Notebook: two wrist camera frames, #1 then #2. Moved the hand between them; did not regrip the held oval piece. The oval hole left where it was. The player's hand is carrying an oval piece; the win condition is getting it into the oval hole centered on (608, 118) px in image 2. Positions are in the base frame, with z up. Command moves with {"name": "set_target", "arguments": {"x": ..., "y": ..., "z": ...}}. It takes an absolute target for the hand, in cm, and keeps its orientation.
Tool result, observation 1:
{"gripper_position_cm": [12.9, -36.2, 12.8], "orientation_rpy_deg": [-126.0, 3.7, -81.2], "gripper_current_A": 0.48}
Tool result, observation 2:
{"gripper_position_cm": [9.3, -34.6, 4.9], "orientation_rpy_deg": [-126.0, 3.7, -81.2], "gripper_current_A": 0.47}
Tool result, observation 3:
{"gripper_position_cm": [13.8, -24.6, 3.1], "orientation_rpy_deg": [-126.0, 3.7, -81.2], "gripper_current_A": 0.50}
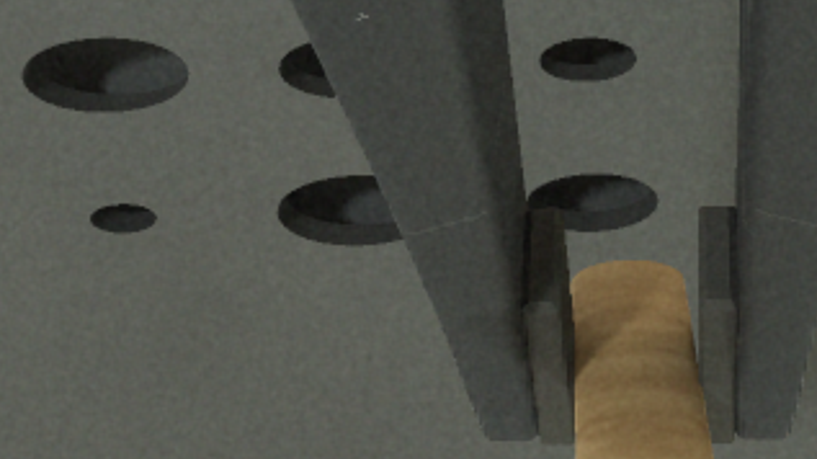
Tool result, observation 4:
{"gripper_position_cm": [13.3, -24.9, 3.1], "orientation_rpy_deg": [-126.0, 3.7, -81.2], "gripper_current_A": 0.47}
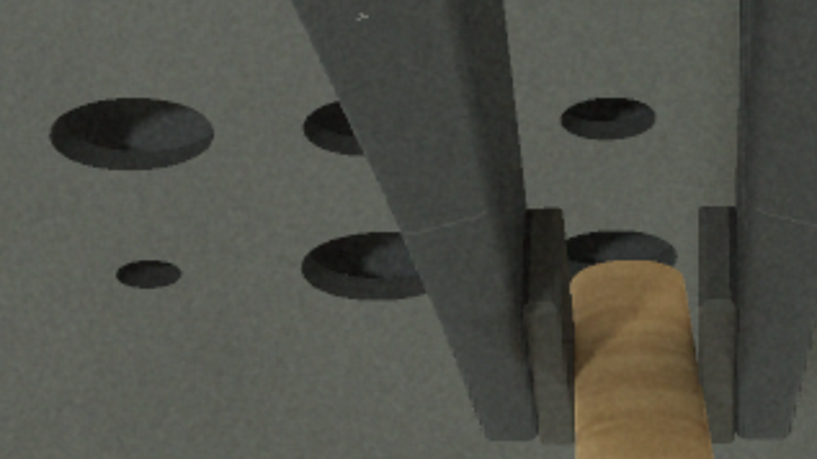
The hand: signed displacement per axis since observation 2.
[4.0, 9.7, -1.8]
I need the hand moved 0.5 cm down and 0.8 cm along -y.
{"name": "set_target", "arguments": {"x": 13.3, "y": -25.7, "z": 2.6}}
